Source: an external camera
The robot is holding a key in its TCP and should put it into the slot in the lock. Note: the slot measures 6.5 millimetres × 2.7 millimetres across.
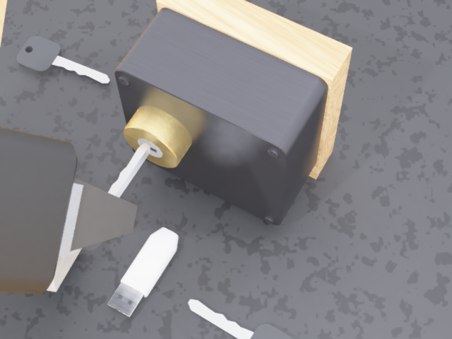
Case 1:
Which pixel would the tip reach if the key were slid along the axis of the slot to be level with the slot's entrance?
[148, 142]
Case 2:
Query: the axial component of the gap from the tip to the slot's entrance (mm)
1.3 mm
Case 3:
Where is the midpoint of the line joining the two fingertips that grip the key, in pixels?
[110, 212]
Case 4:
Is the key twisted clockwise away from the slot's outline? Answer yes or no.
No
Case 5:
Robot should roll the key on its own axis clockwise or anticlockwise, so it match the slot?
clockwise
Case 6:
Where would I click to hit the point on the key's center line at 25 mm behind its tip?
[114, 192]
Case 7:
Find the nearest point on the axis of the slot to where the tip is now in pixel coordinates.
[148, 150]
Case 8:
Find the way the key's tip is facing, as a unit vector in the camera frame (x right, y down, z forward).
[0.49, -0.78, 0.39]
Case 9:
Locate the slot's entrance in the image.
[150, 148]
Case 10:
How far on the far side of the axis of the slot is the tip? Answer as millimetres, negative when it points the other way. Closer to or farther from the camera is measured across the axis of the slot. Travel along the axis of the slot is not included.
-4.2
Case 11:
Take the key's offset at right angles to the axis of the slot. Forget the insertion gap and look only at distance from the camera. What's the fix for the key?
Move it away from the camera.
